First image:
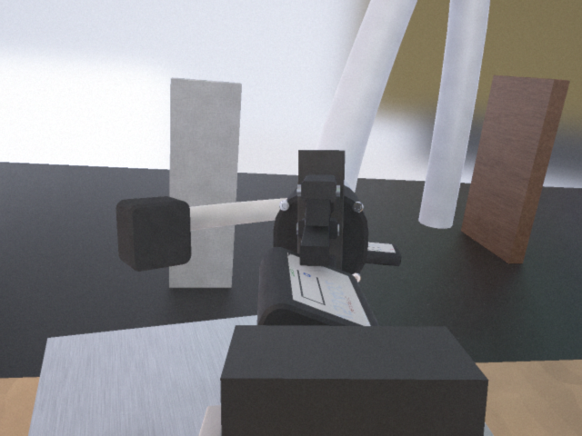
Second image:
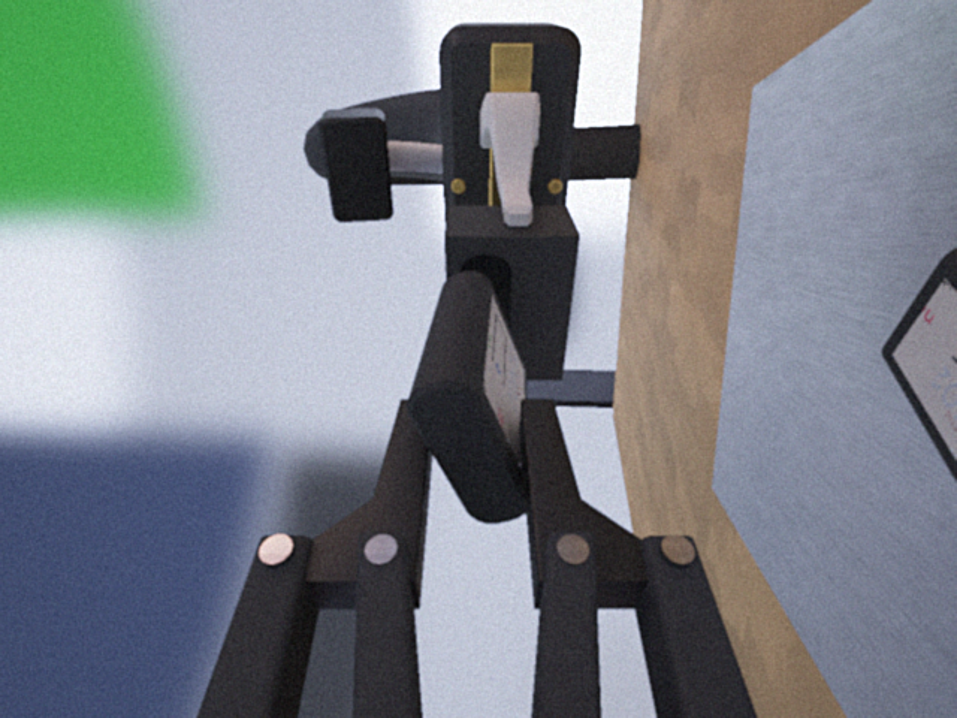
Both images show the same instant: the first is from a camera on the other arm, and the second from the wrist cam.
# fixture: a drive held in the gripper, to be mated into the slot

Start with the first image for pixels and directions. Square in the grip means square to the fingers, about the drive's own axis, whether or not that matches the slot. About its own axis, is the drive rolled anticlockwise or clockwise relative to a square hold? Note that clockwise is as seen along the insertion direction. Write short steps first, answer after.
Across its leading end, its midline runs from (263, 322) to (384, 366)
Square in the fingers, that would run from (258, 345) to (390, 344)
So it's rolled about 22° anticlockwise
Answer: anticlockwise

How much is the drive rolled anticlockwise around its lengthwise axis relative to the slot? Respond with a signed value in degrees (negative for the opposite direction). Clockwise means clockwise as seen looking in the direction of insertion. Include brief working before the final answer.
Across its leading end, its midline runs from (263, 322) to (384, 366)
Matched to the slot, that would run from (258, 346) to (390, 344)
So it's rolled about 22° anticlockwise
Answer: 22

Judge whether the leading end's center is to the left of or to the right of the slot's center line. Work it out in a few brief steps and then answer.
Leading end at (325, 345), slot at (339, 370)
Gap along the axis ≈ 12.6 mm
Pushed straight in, it lands at (329, 369)
Its miss has a component of 9.7 px to the left
Scale that way ≈ 4.42 px/mm
Offset = 9.7 / 4.42 = 2.2 mm
Answer: left

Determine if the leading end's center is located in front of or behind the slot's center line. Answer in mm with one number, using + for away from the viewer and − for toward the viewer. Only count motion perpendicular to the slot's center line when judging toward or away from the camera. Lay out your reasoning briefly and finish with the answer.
The first image: leading end at (325, 345), slot at (339, 370)
The second image: leading end at (485, 332), slot at (485, 315)
Let g be the gap along the axis, d the offset away from the first image's camera, and s the offset to the right in the first image
s ≈ -2.2 mm
In the first image it looks 6.6 mm out along the axis: 0.48 g - 0.88 d - 0.02 s = 6.6
In the second image it looks 4.4 mm out along the axis: 0.5 g + 0.19 d + 0.84 s = 4.4
Solving: g = 12.7 mm, d = -0.5 mm
Answer: -0.5

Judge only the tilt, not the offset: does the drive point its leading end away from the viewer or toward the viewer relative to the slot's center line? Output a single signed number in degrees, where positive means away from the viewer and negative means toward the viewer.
4

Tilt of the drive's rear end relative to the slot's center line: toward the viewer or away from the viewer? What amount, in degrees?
toward, 4 degrees

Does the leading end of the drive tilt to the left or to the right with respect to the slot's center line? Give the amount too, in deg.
right, 2 degrees

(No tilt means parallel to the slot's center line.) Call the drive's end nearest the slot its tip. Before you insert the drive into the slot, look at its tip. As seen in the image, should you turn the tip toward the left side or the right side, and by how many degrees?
The left side, 2 degrees

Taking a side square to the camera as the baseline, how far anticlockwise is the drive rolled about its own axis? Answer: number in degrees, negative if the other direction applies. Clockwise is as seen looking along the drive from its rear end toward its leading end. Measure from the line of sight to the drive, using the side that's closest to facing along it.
36
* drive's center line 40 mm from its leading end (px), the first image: (311, 284)
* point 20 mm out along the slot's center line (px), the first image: (331, 333)
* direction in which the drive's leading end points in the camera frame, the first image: [0.05, 0.24, -0.97]
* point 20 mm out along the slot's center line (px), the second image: (486, 355)
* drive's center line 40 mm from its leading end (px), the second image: (474, 433)
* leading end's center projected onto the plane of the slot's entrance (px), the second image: (484, 308)
